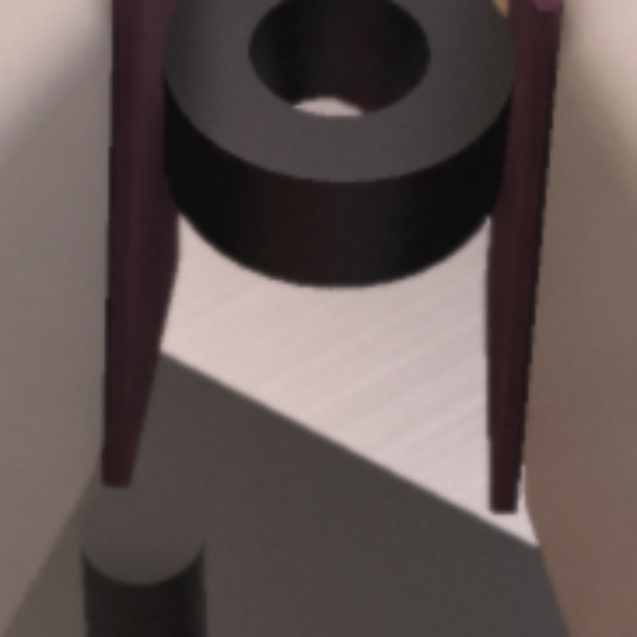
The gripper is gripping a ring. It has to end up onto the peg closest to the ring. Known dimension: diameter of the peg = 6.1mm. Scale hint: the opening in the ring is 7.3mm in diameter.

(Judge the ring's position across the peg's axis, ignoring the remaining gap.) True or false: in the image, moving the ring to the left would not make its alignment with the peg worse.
True
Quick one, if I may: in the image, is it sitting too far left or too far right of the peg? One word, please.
right
